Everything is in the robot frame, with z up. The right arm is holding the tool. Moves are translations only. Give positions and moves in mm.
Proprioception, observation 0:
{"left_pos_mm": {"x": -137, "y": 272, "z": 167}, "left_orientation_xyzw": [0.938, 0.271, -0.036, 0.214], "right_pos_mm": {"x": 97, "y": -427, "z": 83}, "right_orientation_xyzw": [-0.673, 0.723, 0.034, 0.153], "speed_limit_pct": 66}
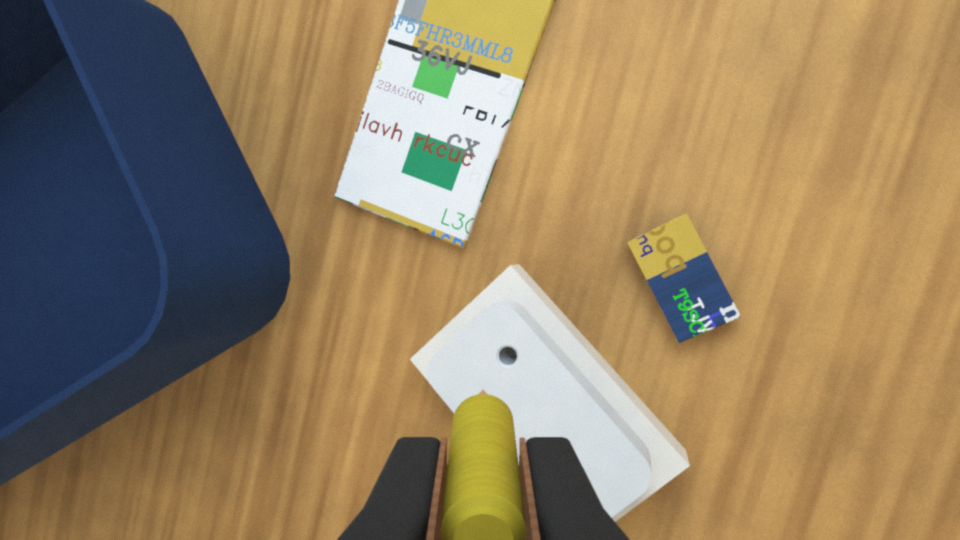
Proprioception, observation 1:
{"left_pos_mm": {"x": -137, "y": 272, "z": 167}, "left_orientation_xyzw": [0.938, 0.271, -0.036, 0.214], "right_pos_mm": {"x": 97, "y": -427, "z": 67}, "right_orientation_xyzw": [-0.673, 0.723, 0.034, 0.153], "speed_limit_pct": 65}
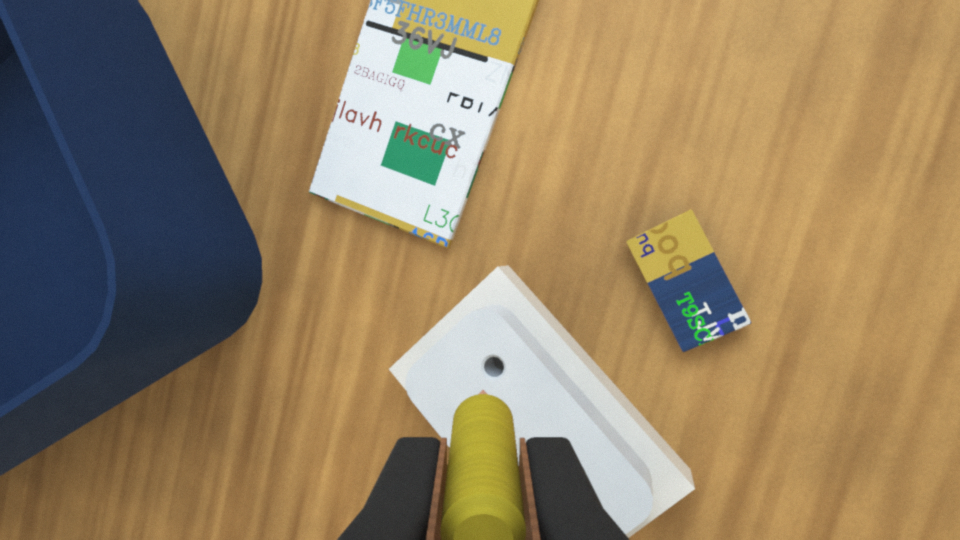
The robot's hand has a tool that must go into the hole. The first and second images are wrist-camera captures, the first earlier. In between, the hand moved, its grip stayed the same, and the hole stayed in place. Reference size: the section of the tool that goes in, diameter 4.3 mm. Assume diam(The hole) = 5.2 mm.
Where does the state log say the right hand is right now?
{"x": 97, "y": -427, "z": 67}
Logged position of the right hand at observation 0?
{"x": 97, "y": -427, "z": 83}
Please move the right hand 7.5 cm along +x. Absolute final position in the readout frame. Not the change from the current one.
{"x": 172, "y": -427, "z": 67}
